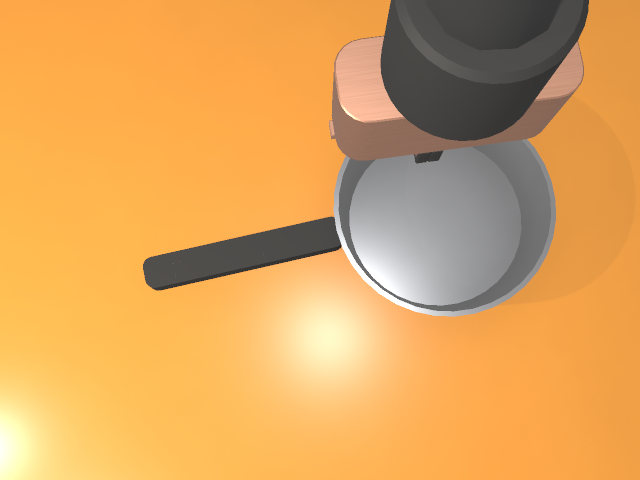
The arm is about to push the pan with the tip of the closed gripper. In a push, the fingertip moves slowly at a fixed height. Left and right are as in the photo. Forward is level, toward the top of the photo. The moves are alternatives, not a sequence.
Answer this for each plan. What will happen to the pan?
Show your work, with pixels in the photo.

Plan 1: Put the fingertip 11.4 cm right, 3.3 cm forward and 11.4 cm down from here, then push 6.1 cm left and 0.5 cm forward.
Center of mass: (425, 218)
Path: (553, 156) to (472, 149)
Looking along the push, its line passes 5.8 cm right of the center of mass.
Pushing on the right turns it counterclockwise.
Answer: It slides, and turns counterclockwise by about 15° (seen from above).

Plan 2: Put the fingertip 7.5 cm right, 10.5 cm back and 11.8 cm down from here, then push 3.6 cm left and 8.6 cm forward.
Center of mass: (425, 218)
Path: (509, 338) to (456, 222)
Looking along the push, its line passes 2.2 cm right of the center of mass.
Pushing on the right turns it counterclockwise.
Answer: It slides, and turns counterclockwise by about 15° (seen from above).

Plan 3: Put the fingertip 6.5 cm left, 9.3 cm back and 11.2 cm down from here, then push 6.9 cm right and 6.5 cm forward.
Center of mass: (425, 218)
Path: (315, 321) to (409, 234)
The line of the push goes through the center of mass.
That leaves almost no lever to turn it.
Answer: It slides along with almost no turn.

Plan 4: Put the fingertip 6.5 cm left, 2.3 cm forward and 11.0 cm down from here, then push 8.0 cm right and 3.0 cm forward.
Center of mass: (425, 218)
Path: (316, 165) to (421, 128)
Looking along the push, its line passes 6.7 cm left of the center of mass.
Pushing on the left turns it clockwise.
Answer: It slides, and turns clockwise by about 30° (seen from above).

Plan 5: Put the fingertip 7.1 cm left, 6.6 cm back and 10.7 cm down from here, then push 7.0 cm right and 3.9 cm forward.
Center of mass: (425, 218)
Path: (308, 284) to (405, 231)
Looking along the push, its line passes 0.1 cm right of the center of mass.
That leaves almost no lever to turn it.
Answer: It slides along with almost no turn.
